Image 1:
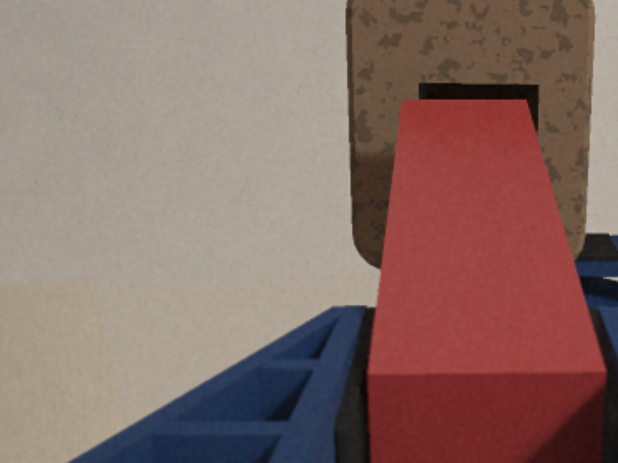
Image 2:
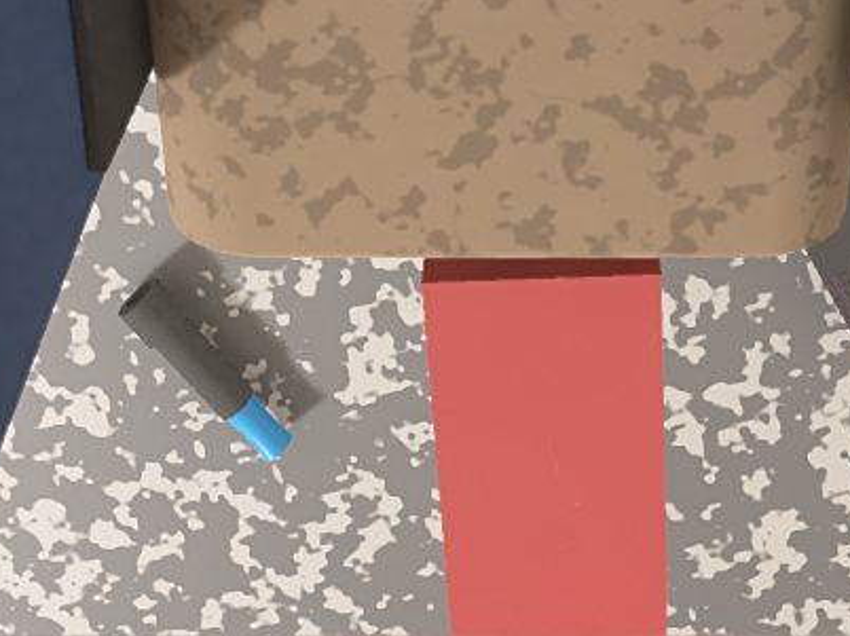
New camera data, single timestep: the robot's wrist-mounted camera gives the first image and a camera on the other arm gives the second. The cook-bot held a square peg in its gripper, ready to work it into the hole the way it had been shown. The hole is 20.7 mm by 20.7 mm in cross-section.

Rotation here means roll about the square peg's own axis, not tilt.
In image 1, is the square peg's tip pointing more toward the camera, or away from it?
Away
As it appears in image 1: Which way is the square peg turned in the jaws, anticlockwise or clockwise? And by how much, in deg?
0 deg
